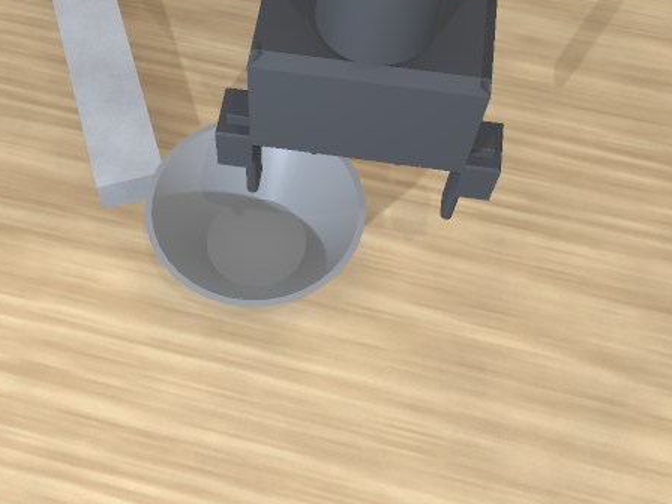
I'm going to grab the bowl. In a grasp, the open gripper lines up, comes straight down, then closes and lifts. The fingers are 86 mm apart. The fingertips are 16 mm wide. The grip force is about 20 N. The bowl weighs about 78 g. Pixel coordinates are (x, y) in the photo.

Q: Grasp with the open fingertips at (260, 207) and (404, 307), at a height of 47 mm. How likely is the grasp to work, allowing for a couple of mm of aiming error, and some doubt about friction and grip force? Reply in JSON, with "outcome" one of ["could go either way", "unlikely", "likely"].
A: {"outcome": "unlikely"}
